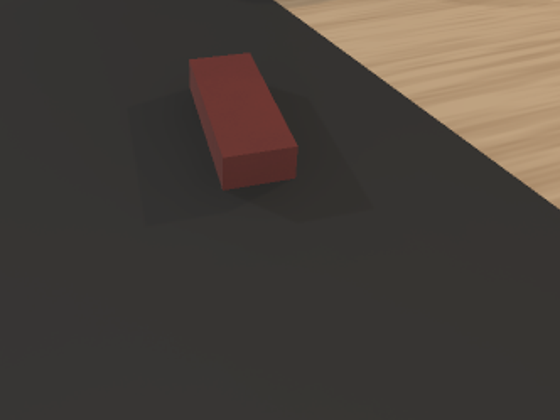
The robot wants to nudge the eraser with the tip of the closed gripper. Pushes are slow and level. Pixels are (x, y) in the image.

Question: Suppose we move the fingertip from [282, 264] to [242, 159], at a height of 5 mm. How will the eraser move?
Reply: It slides along with almost no turn.
